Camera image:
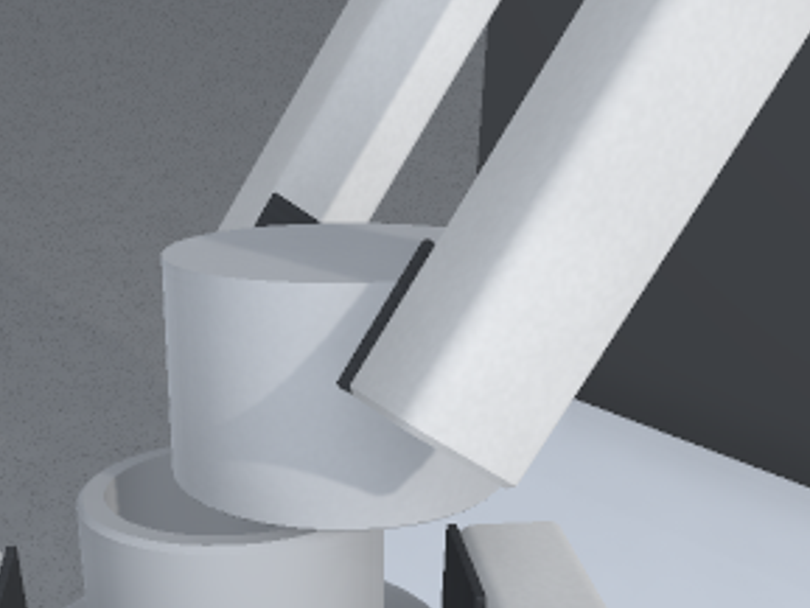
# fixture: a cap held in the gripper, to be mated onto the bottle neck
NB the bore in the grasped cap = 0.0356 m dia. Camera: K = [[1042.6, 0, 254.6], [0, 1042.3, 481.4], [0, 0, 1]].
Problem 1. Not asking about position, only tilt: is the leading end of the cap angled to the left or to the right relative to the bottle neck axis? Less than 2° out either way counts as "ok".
ok
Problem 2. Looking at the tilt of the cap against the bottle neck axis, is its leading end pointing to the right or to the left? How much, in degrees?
left, 1°
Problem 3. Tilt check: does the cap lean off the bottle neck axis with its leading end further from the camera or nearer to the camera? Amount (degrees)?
further, 1°
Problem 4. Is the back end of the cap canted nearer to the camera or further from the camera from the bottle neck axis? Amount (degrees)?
nearer, 1°
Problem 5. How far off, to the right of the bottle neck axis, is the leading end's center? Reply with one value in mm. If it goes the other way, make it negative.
12
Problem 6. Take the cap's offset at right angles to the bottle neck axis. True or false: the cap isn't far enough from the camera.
False
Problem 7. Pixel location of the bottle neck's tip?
[230, 485]
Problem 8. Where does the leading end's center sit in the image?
[337, 464]
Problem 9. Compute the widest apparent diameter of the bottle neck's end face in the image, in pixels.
296 px
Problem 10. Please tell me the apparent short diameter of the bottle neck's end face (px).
105 px
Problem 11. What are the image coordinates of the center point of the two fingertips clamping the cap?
[314, 366]
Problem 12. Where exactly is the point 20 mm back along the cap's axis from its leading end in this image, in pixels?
[338, 293]
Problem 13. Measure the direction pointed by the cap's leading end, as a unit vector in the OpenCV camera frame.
[0.02, 0.93, 0.37]
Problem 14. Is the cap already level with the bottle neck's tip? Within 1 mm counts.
yes
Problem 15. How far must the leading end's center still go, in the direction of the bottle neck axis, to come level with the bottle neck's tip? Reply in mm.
1 mm
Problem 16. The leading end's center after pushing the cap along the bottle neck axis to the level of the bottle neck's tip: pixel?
[337, 469]
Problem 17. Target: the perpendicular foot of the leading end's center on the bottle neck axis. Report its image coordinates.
[230, 479]
